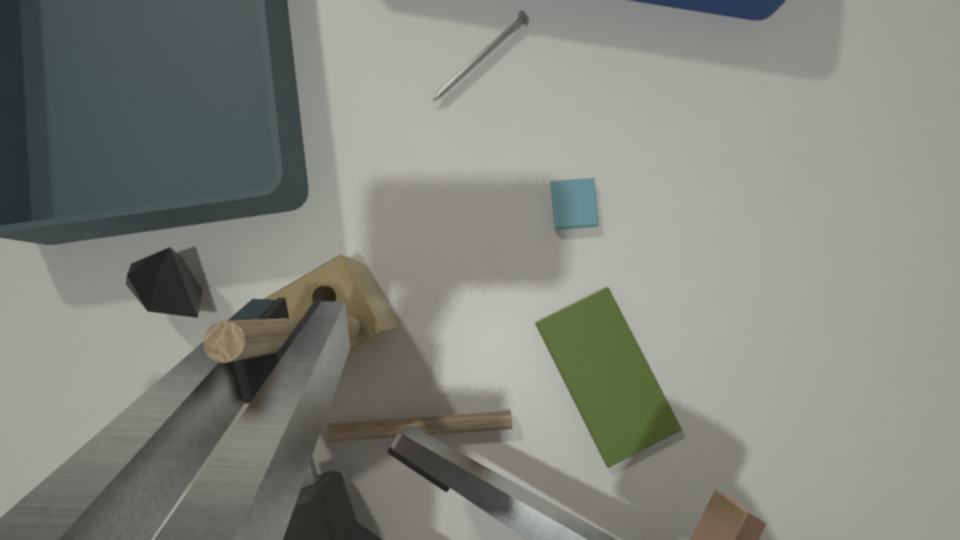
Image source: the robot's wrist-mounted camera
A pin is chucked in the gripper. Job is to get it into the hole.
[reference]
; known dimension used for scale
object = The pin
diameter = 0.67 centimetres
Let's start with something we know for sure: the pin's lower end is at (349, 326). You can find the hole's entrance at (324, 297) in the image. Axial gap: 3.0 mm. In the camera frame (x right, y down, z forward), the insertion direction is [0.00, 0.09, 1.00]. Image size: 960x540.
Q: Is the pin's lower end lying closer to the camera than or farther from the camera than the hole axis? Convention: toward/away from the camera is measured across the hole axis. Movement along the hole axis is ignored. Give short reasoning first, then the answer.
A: Tip at (349, 326), hole at (324, 297)
Gap along the axis ≈ 3.0 mm
Pushed straight in, it lands at (351, 326)
Its miss has a component of 28.6 px closer to the camera
Scale that way ≈ 3.09 px/mm
Offset = 28.6 / 3.09 = 9.3 mm
So: Closer
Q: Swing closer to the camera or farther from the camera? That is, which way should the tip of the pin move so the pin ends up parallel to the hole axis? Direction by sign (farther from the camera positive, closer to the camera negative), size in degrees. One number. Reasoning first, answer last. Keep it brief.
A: If it were straight, the pin would be seen about 16° from end-on
It's seen about 16° from end-on
Its rear end leans 16 - 16 = 0°
So: 0
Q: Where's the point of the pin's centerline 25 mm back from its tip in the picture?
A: (321, 330)
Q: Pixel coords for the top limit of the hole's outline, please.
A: (324, 285)
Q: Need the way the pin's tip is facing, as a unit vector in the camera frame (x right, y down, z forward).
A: [0.00, 0.09, 1.00]
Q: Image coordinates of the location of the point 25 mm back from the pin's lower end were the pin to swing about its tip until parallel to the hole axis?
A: (321, 330)
